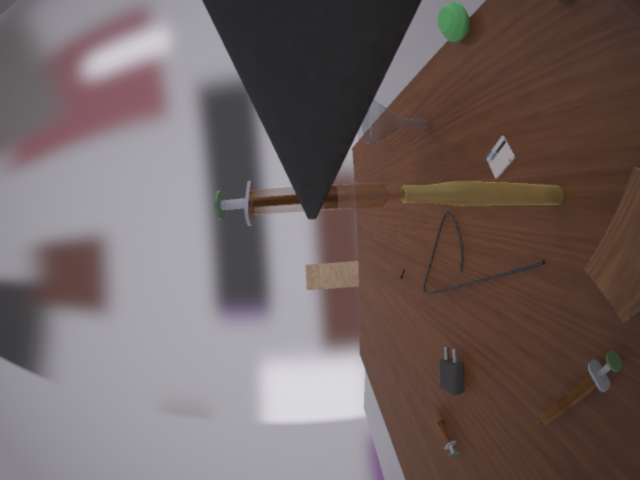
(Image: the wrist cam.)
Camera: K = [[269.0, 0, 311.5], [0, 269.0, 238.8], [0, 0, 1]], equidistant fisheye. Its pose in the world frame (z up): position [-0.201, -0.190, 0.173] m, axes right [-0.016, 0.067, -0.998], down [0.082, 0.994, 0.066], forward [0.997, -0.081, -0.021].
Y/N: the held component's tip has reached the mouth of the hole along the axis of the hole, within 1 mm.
yes
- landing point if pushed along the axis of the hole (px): (402, 194)
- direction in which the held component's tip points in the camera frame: [1.00, -0.06, 0.02]
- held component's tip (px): (402, 194)

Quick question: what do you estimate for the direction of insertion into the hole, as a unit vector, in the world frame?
[0.00, 0.00, -1.00]
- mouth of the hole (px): (402, 194)

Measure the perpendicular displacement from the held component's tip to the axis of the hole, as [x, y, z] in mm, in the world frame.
[0.1, 0.0, 0.0]

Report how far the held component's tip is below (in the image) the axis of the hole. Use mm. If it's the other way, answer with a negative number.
0.0
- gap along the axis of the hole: 0.2 mm
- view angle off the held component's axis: 69°
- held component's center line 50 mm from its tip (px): (301, 199)
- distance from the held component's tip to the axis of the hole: 0.1 mm
